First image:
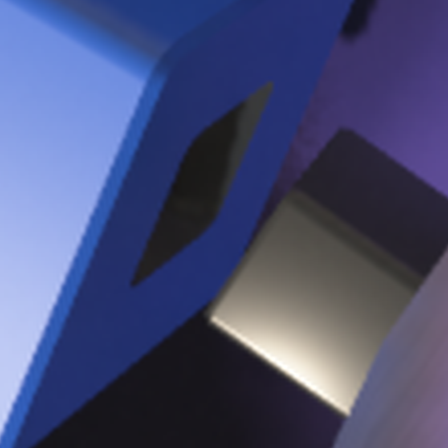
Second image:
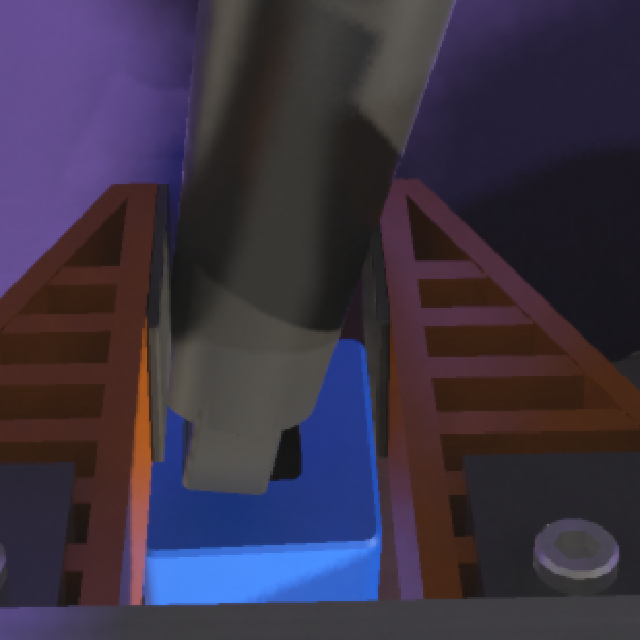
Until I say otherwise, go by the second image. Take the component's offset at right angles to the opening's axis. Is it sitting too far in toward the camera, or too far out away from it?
Too far in toward the camera
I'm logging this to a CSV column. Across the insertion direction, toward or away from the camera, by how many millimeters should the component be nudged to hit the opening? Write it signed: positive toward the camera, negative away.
-3.4
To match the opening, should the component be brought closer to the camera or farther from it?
Farther
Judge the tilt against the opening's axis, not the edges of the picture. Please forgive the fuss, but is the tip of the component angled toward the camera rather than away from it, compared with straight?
Yes
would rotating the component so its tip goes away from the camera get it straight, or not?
yes
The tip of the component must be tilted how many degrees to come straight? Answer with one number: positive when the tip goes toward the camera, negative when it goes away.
-7°
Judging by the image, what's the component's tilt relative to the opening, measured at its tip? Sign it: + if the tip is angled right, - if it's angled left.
-10°
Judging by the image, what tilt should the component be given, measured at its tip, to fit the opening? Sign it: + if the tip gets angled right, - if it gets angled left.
10°
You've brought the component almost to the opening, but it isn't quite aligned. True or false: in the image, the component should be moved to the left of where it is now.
False
